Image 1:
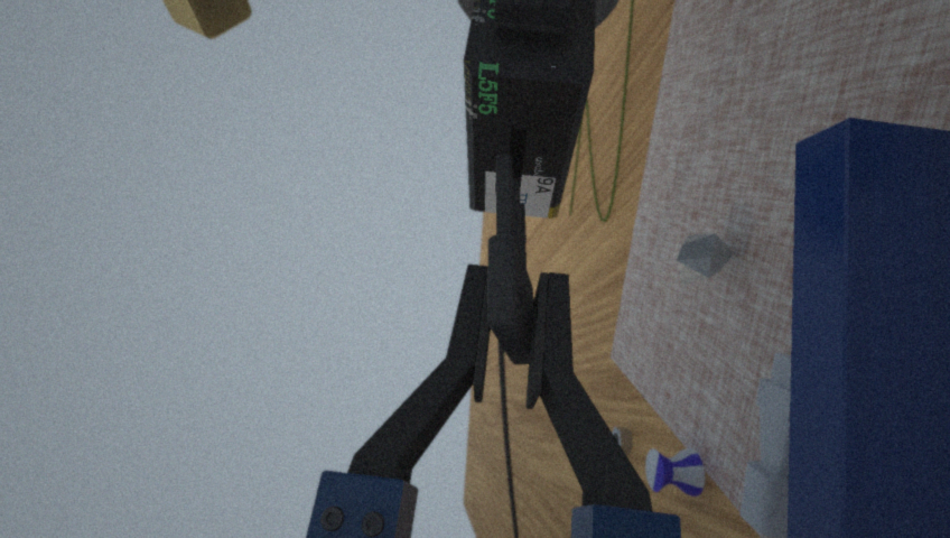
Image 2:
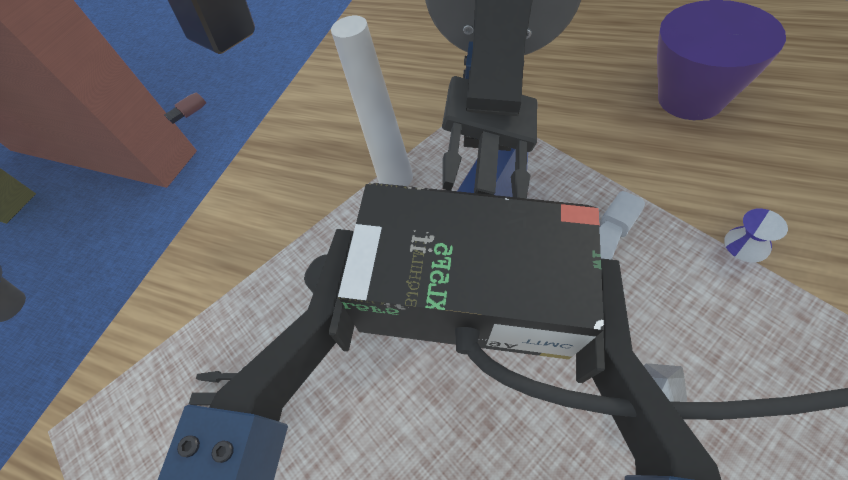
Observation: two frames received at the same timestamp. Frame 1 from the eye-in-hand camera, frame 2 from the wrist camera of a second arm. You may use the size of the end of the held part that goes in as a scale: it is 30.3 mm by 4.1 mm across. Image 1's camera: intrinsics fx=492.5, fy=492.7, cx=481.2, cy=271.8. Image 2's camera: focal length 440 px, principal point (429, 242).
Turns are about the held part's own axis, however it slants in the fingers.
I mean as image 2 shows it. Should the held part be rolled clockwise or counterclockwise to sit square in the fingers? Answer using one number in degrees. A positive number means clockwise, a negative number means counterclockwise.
-13

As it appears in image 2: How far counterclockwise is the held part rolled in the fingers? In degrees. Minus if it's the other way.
-13

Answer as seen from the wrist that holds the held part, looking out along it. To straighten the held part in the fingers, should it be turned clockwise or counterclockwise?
clockwise

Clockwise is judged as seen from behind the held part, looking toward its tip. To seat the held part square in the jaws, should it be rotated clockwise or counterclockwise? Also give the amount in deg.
13 degrees clockwise
